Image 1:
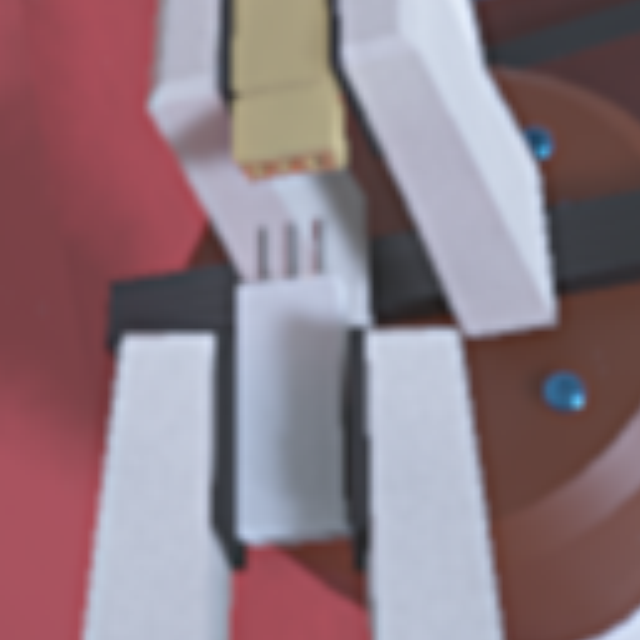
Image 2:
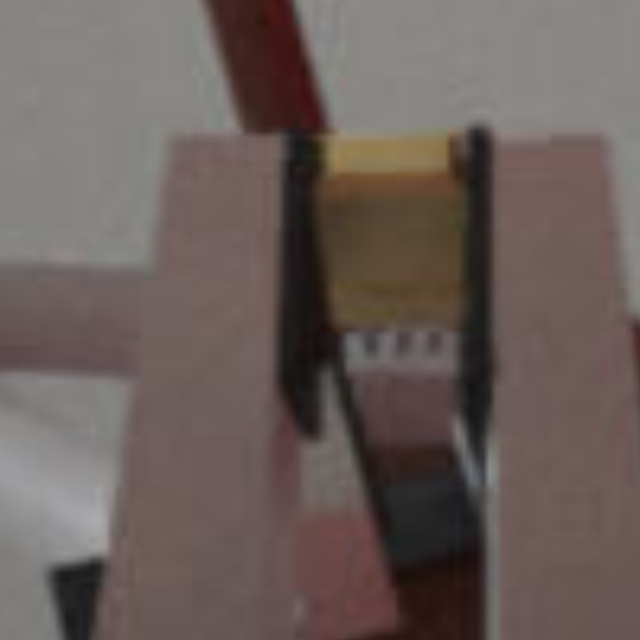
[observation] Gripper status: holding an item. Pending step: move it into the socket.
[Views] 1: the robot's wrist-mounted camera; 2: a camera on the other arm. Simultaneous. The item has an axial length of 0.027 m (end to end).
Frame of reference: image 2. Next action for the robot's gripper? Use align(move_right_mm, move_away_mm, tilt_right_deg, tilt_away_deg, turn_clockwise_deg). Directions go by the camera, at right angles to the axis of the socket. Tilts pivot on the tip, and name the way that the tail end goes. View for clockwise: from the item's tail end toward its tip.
align(0.1, -0.2, 0, 0, 0)
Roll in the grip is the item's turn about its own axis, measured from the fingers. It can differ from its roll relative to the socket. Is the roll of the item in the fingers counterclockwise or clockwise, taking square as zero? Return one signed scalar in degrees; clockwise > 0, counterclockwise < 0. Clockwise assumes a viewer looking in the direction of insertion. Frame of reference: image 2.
-14.2
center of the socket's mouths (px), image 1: (289, 166)
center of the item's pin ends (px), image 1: (290, 224)
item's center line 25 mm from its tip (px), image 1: (296, 507)
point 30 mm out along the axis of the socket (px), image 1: (295, 496)
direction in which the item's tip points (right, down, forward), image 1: [-0.02, -0.85, 0.53]
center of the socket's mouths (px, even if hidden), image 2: (399, 300)
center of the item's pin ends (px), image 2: (400, 325)
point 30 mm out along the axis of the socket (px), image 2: (409, 416)
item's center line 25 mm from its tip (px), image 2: (409, 419)
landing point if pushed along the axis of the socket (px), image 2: (398, 298)
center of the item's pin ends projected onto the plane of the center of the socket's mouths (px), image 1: (289, 165)
